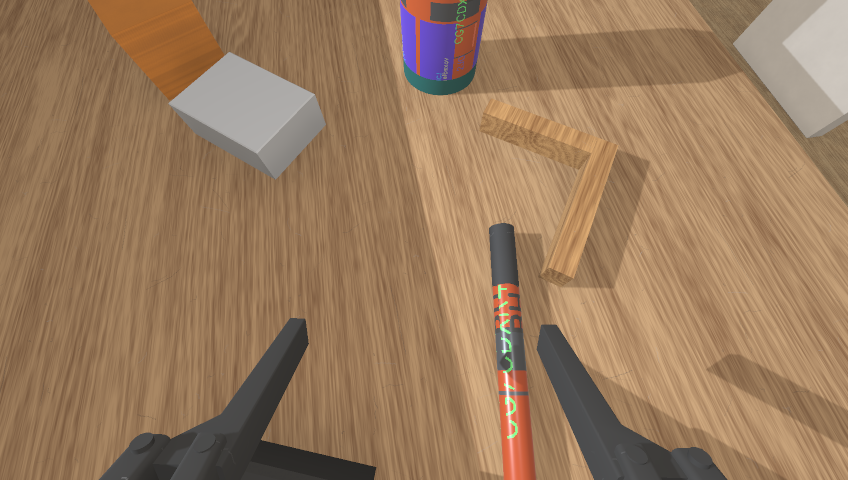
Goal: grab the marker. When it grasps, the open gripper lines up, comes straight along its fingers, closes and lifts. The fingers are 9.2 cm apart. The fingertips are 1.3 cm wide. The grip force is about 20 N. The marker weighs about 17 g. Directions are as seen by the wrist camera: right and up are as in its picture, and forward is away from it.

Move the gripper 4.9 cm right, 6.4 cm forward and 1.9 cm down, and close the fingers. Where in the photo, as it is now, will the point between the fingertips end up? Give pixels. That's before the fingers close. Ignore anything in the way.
(506, 335)

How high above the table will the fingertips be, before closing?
0.7 cm

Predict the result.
It's held firmly, and lifts cleanly.

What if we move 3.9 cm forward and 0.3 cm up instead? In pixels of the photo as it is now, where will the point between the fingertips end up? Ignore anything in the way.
(423, 307)

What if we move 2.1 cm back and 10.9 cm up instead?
(422, 26)

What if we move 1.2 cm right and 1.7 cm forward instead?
(449, 323)

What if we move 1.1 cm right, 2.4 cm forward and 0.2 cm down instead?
(446, 324)
